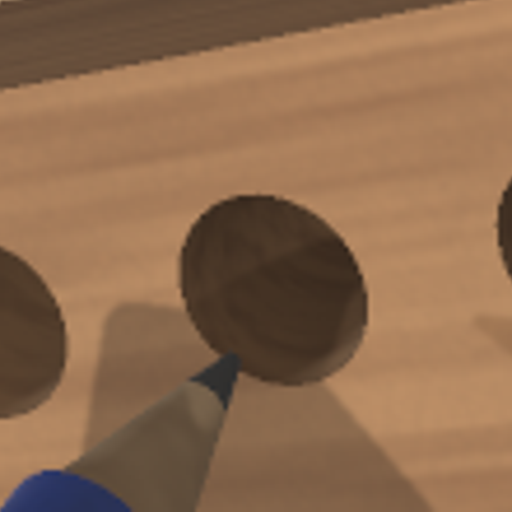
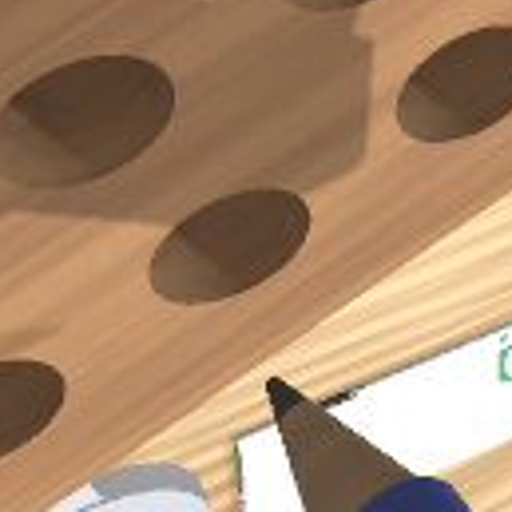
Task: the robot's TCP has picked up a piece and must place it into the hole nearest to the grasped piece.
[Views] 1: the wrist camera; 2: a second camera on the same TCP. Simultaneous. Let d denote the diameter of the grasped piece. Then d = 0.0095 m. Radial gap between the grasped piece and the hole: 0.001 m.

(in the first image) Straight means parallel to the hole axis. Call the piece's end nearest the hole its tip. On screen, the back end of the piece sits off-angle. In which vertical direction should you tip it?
Up
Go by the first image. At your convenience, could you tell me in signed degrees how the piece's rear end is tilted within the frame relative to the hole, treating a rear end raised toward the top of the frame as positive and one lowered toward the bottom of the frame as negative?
-14.6°
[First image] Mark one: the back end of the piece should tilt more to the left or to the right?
right
